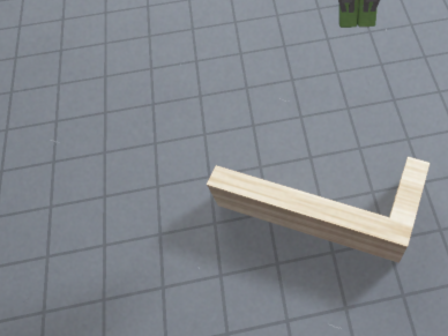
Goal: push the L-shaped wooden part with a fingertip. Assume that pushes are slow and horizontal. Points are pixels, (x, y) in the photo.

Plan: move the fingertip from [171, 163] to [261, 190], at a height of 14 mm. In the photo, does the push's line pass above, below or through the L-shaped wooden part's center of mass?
Through it

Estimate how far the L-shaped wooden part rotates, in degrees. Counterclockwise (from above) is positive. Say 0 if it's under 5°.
0
